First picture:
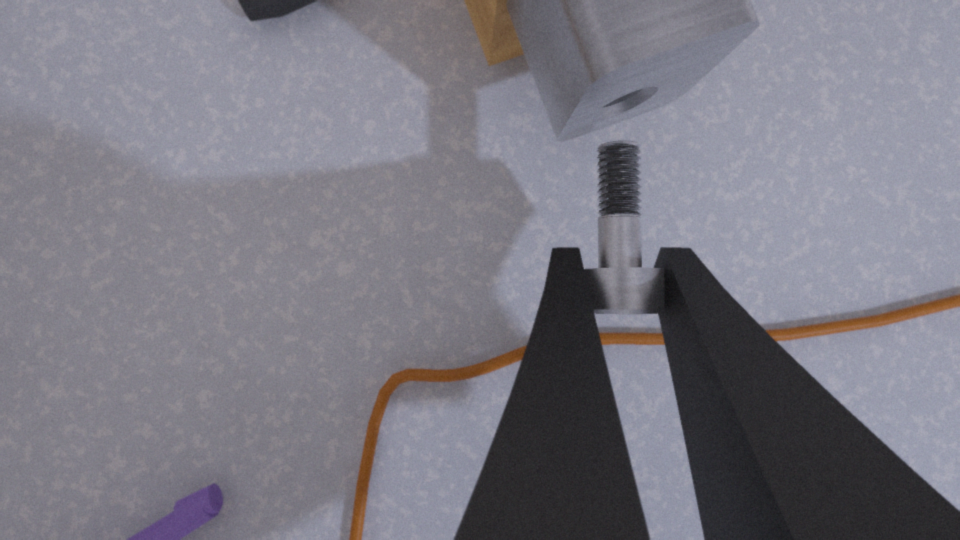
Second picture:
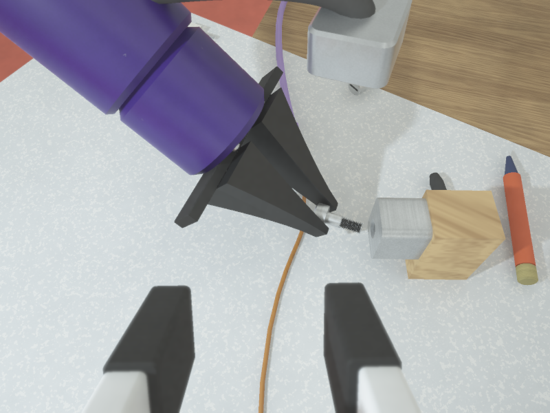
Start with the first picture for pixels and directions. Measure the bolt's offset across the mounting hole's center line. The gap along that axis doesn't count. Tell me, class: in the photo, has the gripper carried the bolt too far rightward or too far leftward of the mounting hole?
It has carried it too far leftward.
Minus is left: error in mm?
-3.5 mm
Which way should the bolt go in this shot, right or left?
It should go right.
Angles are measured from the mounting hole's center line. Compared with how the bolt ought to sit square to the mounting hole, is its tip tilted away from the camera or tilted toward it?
Away from the camera
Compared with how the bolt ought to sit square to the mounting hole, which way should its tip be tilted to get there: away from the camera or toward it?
Toward it
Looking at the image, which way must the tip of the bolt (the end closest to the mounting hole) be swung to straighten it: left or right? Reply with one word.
left
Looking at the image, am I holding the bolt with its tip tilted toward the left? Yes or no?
No
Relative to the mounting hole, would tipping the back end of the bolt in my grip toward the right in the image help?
Yes
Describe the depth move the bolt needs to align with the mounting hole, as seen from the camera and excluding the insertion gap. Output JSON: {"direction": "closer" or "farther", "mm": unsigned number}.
{"direction": "closer", "mm": 2.9}
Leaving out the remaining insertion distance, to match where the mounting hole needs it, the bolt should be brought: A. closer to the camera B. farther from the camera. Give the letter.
A
